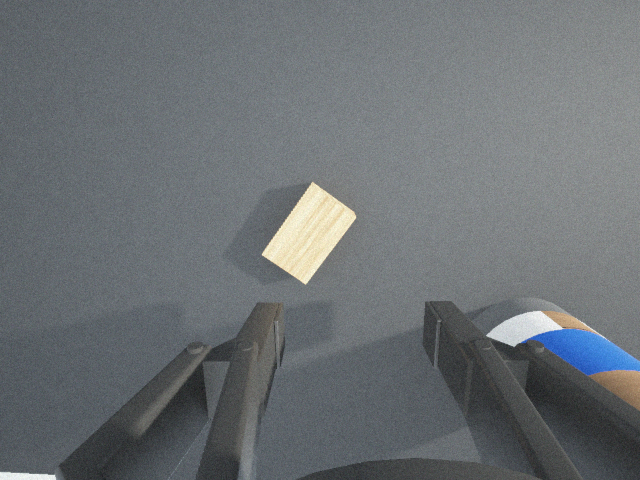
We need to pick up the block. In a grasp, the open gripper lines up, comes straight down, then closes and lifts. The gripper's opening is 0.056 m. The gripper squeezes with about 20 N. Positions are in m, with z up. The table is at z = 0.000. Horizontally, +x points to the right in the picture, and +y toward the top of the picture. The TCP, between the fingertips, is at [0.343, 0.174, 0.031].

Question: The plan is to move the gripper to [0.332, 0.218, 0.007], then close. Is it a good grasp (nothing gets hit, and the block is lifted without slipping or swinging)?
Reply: Yes

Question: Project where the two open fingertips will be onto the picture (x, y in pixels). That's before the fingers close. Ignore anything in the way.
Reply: [261, 206] and [389, 205]
